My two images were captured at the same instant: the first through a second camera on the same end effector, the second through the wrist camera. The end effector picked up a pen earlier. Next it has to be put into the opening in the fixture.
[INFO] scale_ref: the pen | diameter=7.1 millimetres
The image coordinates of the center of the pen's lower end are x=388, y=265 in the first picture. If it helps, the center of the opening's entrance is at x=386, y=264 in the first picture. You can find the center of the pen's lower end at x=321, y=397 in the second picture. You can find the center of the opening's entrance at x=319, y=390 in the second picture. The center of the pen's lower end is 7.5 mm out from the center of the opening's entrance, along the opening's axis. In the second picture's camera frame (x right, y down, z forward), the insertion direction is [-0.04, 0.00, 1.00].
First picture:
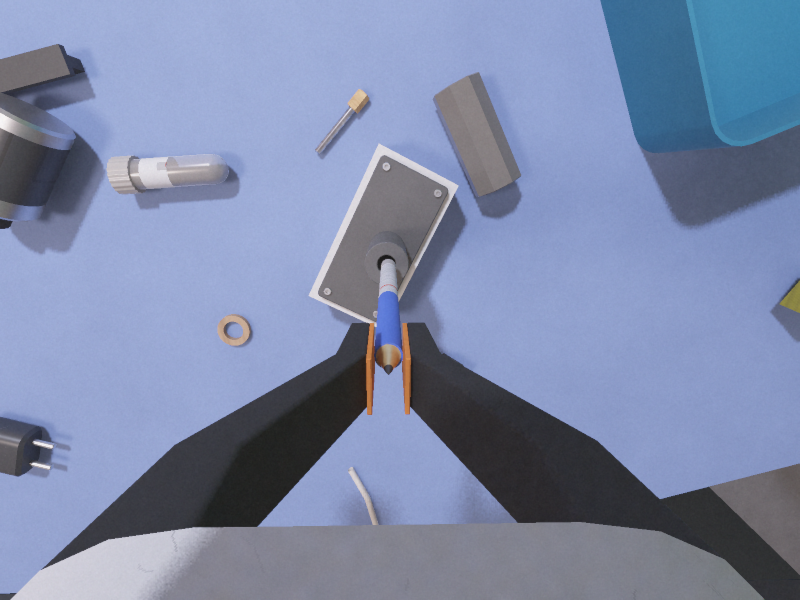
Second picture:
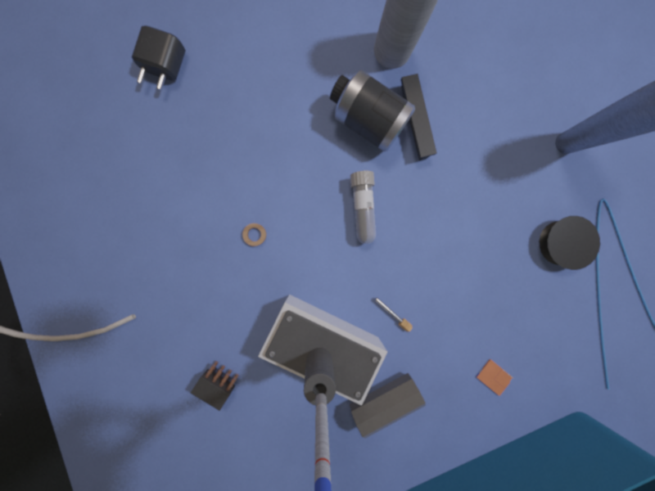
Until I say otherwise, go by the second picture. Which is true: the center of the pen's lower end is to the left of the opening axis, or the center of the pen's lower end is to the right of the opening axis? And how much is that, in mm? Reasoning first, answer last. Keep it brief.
Leading end at x=321, y=397, opening at x=319, y=390
Gap along the axis ≈ 7.5 mm
Pushed straight in, it lands at x=320, y=391
Its miss has a component of 1.1 px to the right
Scale that way ≈ 1.45 px/mm
Offset = 1.1 / 1.45 = 0.8 mm
=> 0.8 mm right
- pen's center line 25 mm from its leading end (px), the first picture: x=388, y=276
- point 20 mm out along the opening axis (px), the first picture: x=386, y=272
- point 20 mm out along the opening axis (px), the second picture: x=319, y=408
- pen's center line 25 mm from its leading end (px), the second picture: x=321, y=423
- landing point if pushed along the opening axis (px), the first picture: x=388, y=262
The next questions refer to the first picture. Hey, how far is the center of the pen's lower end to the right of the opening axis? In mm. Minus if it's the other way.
0.9
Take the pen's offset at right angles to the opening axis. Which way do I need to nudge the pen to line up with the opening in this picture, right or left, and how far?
Left, 0.9 mm
